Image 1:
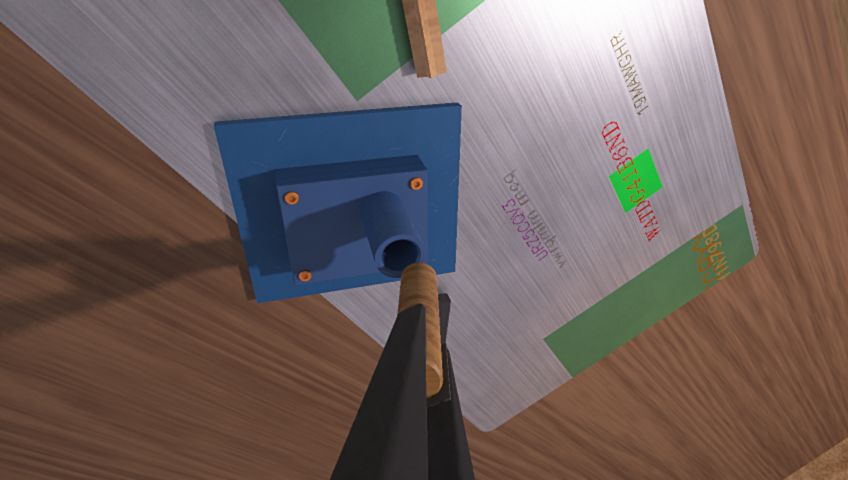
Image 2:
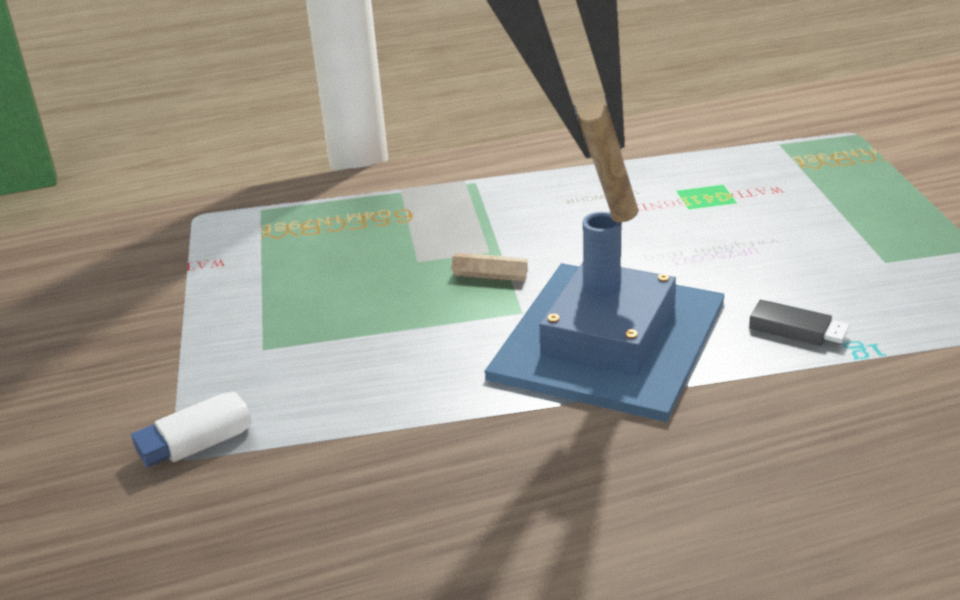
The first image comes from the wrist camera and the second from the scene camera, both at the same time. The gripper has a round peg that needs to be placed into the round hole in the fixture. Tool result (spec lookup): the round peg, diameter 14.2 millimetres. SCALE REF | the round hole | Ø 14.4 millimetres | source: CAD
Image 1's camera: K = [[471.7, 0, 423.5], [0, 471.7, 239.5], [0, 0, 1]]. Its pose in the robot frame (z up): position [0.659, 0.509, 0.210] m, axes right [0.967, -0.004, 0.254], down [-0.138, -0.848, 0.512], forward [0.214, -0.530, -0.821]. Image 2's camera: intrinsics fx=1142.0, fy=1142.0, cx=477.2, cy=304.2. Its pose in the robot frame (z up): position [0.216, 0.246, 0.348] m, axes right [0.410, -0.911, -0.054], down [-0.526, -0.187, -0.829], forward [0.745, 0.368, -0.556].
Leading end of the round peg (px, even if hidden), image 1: (419, 278)
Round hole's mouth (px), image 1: (400, 256)
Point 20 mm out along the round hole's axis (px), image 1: (412, 287)
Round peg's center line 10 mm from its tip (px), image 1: (418, 289)
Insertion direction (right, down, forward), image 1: [-0.25, -0.51, 0.82]
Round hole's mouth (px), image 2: (602, 221)
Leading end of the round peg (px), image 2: (625, 214)
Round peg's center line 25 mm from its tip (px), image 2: (613, 175)
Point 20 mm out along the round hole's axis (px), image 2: (602, 185)
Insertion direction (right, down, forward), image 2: [0.05, 0.83, 0.56]
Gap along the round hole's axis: 2.1 mm
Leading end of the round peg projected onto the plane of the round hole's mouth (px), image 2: (625, 217)
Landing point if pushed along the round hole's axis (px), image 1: (417, 275)
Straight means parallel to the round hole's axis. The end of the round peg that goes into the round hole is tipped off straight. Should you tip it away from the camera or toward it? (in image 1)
toward
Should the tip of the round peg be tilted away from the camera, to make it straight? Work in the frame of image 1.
No
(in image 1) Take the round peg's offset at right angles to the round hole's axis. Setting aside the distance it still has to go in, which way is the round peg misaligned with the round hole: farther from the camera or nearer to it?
Farther
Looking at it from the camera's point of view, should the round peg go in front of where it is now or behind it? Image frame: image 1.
front
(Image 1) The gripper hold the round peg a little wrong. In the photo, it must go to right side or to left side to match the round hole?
Left side
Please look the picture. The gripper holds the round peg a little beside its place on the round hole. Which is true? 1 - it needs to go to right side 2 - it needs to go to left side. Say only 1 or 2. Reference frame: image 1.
2
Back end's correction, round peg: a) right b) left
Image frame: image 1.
a
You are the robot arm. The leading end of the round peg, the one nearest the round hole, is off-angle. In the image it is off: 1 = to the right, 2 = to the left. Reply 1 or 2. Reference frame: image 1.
1
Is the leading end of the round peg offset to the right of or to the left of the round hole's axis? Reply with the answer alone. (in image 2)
Right
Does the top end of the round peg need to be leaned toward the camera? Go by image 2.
No
